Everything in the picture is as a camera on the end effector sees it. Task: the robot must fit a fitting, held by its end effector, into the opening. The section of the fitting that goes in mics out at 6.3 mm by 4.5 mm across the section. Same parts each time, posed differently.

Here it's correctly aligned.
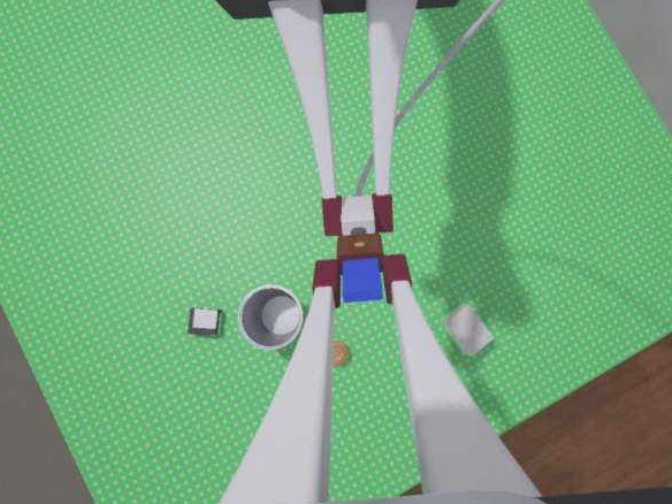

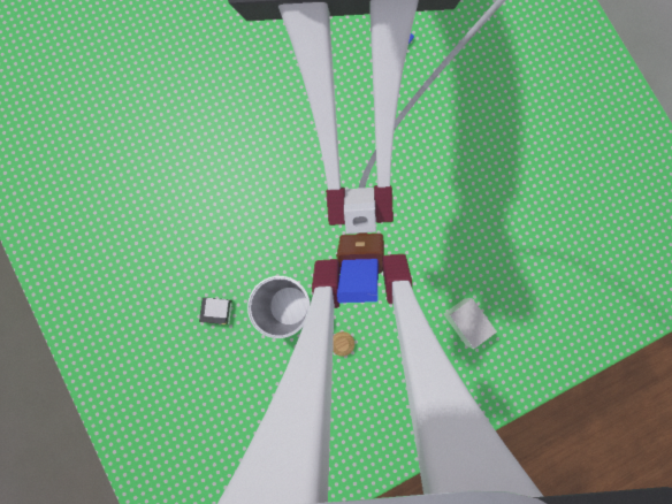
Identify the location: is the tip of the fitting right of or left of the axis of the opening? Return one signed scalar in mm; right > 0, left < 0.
0.8

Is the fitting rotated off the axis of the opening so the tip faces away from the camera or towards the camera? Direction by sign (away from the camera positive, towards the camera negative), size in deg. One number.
-1

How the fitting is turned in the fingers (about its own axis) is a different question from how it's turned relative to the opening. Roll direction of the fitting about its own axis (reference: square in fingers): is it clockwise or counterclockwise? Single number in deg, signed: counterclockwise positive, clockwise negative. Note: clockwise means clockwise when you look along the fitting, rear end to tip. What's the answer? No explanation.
0

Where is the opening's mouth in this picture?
[360, 221]

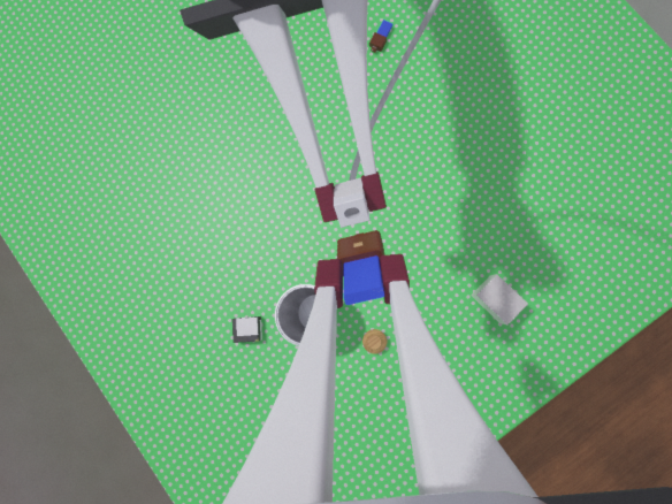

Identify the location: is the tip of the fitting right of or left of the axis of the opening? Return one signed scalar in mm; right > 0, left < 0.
2.7

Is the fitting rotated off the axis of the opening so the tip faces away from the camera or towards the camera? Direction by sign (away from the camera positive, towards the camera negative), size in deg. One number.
0

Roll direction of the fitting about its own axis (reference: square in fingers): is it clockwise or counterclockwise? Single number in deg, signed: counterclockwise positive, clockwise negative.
10

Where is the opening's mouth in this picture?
[351, 213]

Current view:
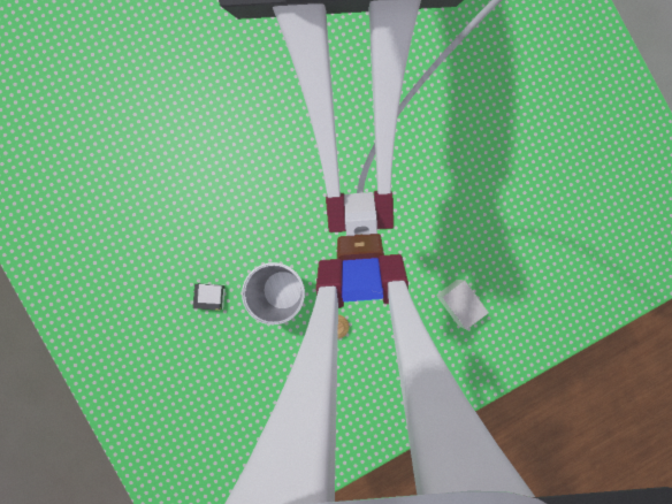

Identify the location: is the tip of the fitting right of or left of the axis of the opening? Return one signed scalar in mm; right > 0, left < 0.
-1.1

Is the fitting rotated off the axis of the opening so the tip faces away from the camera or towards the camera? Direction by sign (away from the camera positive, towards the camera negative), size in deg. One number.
6

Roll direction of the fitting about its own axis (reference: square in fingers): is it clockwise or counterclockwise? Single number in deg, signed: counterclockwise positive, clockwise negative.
0

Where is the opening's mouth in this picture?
[361, 231]

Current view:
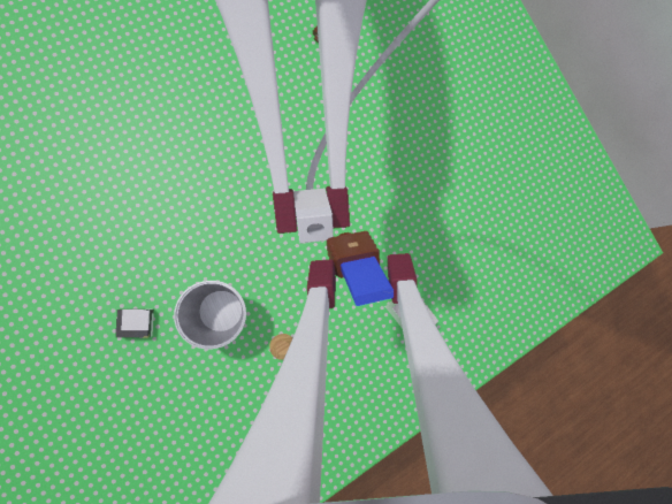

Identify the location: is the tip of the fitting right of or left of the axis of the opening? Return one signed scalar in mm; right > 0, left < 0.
9.8

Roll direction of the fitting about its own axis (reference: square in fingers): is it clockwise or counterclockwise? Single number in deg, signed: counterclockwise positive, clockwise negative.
0

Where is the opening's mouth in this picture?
[315, 229]

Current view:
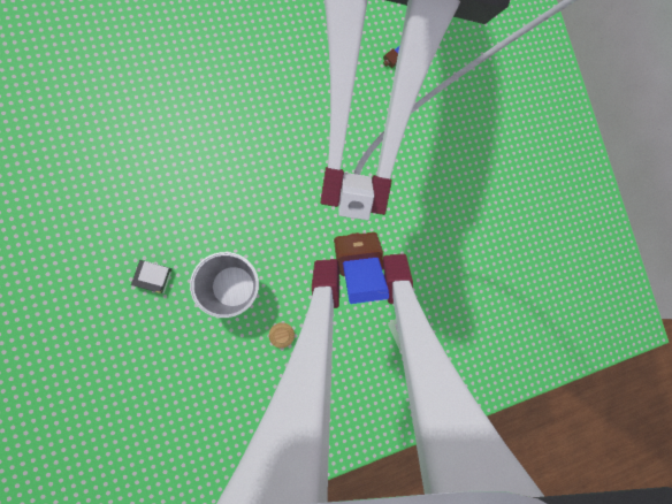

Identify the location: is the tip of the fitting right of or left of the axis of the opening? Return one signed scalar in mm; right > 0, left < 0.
-1.1

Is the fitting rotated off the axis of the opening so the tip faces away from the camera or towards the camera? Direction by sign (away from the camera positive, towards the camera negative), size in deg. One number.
-1

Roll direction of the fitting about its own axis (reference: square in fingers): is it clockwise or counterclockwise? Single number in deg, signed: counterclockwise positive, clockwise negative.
0

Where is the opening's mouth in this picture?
[356, 206]

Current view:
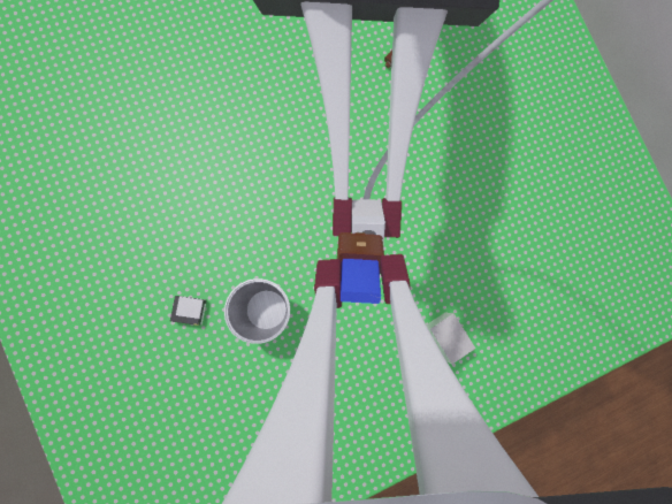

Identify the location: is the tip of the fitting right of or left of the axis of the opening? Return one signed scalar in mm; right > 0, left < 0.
-3.3

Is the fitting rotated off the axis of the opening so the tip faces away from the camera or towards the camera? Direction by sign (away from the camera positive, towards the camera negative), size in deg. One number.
-1

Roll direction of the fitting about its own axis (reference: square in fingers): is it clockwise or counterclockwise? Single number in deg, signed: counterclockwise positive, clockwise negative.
-9

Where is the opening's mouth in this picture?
[368, 235]

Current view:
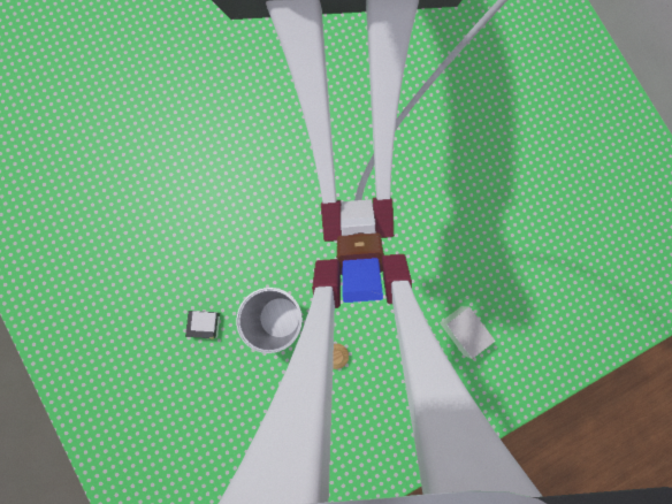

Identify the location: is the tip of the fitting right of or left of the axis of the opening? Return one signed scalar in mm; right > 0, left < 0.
0.1

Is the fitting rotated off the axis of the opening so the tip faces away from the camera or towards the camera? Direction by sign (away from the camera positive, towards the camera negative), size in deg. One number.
0

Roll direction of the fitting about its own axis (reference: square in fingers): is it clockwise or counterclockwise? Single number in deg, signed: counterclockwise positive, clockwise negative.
0

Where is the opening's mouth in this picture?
[359, 238]
